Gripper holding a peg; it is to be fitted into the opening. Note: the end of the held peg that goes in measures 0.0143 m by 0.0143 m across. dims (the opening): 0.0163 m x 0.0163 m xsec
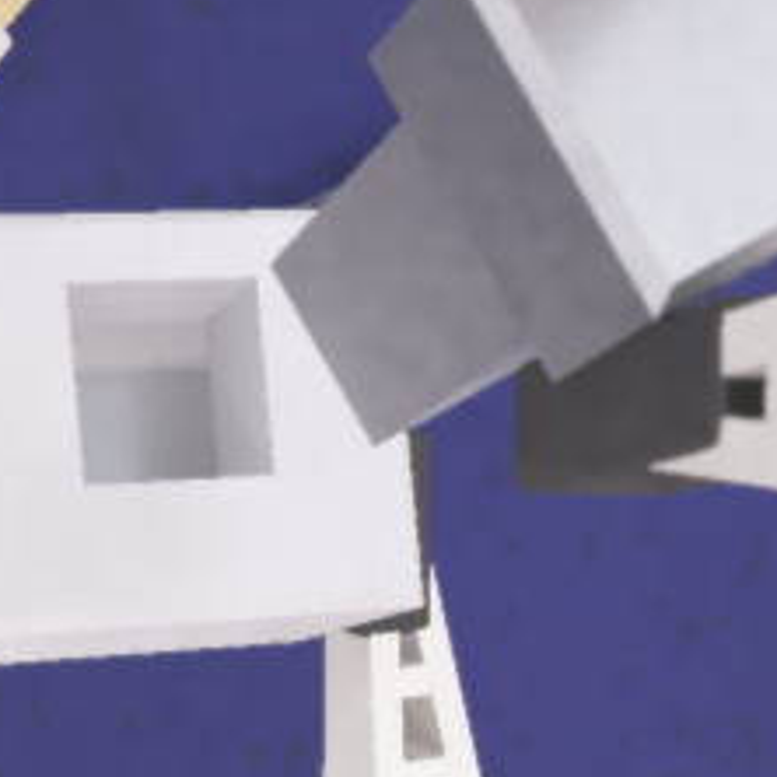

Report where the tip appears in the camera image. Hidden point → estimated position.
(399, 316)
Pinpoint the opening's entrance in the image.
(171, 380)
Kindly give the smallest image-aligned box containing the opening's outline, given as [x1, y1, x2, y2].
[64, 276, 275, 485]
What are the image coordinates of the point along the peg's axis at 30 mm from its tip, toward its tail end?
(663, 94)
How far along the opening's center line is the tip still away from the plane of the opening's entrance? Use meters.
0.0227 m
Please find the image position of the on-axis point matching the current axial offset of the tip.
(284, 292)
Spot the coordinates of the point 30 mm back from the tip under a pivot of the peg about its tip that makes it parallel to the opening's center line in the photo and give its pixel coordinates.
(670, 142)
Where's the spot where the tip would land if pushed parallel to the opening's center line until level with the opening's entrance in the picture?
(270, 398)
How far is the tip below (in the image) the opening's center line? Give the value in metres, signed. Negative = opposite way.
0.0011
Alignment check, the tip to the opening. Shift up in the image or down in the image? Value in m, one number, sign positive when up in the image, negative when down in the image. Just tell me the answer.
0.0011
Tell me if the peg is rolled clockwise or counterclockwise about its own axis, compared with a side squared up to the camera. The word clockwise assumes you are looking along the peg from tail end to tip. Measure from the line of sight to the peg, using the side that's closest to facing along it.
clockwise
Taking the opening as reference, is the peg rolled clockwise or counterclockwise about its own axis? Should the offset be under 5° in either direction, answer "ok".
counterclockwise
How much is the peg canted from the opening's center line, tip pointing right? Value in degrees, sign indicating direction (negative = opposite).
1
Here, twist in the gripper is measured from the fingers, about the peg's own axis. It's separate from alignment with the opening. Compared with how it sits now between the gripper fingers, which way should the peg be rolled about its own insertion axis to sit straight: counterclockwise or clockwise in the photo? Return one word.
clockwise
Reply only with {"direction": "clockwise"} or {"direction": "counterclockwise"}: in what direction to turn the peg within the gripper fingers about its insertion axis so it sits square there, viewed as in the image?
{"direction": "clockwise"}
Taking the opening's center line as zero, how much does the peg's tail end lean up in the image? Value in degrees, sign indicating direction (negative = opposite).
5
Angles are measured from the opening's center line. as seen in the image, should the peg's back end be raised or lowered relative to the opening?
it should be lowered.
